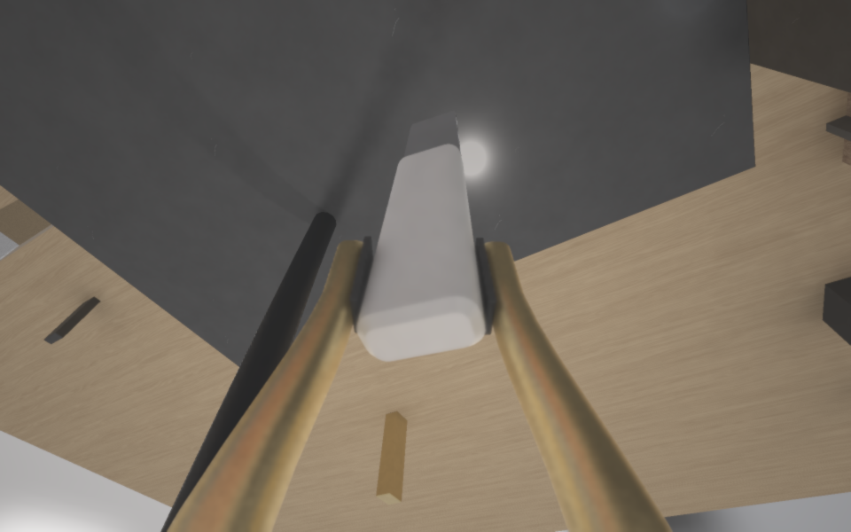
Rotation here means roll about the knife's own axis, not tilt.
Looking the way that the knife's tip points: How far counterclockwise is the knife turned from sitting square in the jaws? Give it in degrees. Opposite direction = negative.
18
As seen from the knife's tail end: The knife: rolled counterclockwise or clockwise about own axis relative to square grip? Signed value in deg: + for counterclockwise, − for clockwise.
18
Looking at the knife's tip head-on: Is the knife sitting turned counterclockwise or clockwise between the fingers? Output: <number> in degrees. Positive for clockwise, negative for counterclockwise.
18
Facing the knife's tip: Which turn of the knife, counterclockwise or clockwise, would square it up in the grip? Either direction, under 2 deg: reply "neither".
counterclockwise
